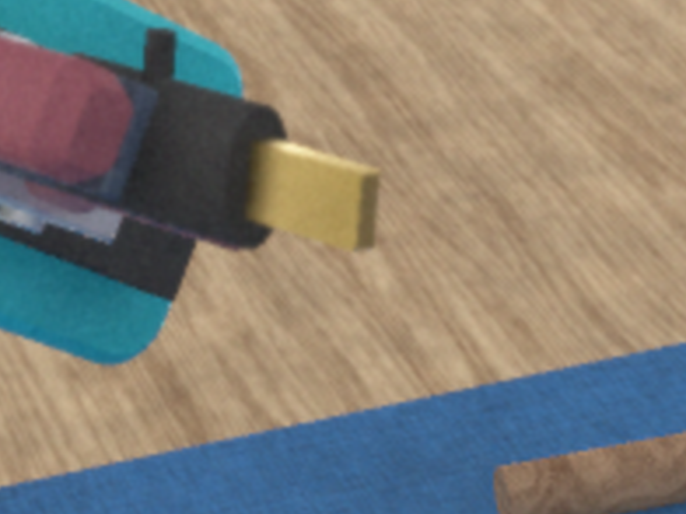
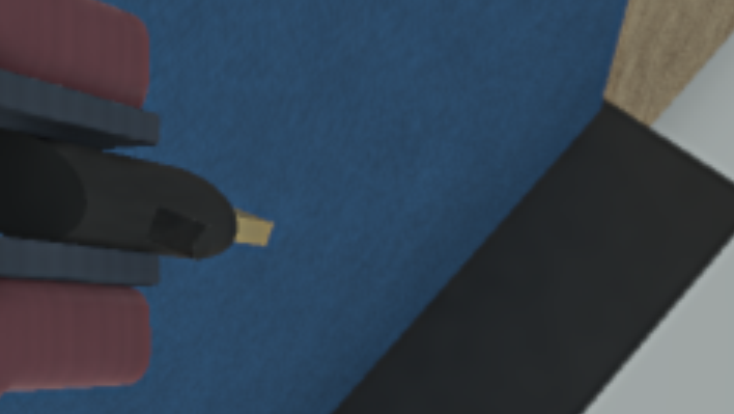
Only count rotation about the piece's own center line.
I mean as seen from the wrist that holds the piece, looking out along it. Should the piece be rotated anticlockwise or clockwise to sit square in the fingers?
Anticlockwise
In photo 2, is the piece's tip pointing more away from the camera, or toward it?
Away
